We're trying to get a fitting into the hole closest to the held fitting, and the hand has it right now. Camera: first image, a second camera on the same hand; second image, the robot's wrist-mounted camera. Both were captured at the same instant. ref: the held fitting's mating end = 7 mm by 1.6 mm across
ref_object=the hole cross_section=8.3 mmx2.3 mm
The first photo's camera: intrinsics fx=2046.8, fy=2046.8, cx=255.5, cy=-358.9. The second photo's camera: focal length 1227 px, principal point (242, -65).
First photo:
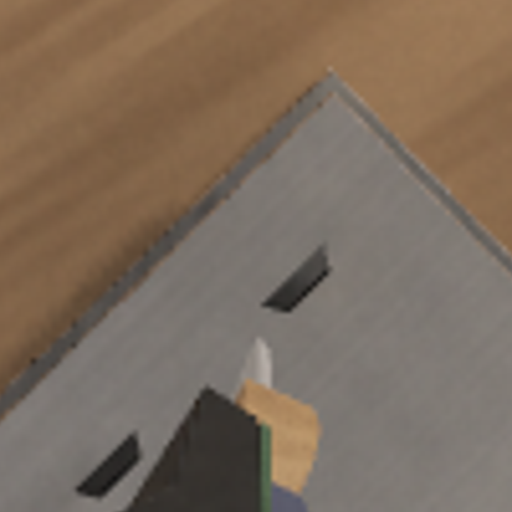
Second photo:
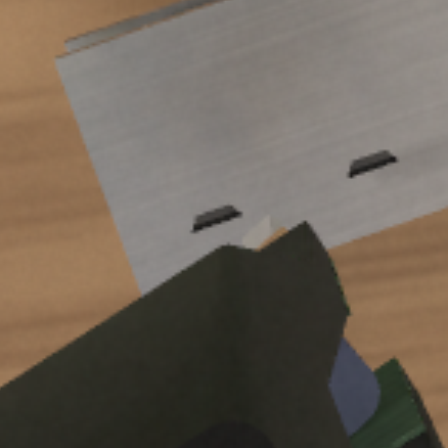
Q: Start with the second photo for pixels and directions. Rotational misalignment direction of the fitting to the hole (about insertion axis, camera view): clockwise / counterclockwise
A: counterclockwise
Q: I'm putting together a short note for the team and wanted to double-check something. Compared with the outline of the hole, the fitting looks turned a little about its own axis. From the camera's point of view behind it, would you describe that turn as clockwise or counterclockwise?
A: Counterclockwise
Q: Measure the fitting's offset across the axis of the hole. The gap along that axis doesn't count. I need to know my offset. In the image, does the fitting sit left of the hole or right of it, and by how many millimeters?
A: Right of it, 6.1 mm
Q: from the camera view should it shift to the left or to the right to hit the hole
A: to the left
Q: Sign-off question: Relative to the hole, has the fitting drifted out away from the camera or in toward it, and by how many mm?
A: In toward the camera, 1.8 mm
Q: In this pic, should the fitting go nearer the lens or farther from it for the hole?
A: Farther
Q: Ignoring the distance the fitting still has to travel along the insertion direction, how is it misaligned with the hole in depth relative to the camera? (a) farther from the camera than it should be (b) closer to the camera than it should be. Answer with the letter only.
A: b
